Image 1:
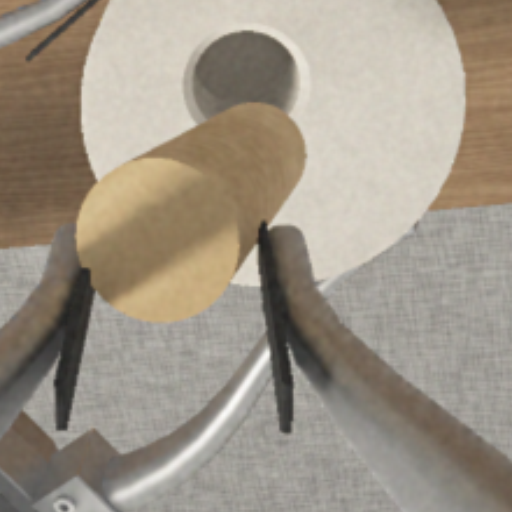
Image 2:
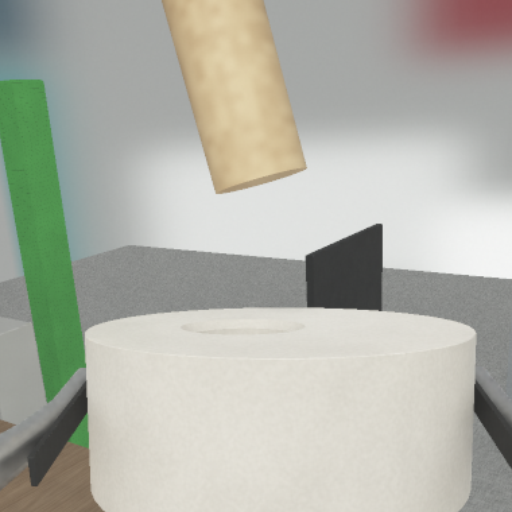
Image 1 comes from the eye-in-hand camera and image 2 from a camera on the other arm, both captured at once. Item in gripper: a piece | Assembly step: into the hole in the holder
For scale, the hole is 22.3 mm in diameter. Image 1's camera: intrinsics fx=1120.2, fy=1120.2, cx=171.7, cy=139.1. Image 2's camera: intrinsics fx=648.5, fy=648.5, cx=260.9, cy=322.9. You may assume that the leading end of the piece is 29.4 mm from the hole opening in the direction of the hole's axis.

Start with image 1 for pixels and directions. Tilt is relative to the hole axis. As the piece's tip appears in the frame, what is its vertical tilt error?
Tip tilted down

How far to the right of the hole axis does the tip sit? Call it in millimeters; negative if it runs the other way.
0.2

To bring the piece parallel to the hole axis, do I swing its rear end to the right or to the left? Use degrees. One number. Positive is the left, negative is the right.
-11

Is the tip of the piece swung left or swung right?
It's swung right.

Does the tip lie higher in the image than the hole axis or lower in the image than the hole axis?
Lower

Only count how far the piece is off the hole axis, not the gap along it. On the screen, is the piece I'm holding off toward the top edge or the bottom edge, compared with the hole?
bottom
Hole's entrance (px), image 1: (246, 86)
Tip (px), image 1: (254, 154)
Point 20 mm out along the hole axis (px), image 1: (251, 112)
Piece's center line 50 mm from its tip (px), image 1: (202, 199)
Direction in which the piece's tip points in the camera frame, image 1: [0.21, -0.11, 0.97]
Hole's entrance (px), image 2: (243, 326)
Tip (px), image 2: (261, 181)
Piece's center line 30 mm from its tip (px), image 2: (219, 27)
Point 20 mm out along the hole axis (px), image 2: (242, 229)
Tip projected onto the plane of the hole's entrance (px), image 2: (262, 328)
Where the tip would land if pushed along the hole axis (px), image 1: (247, 111)
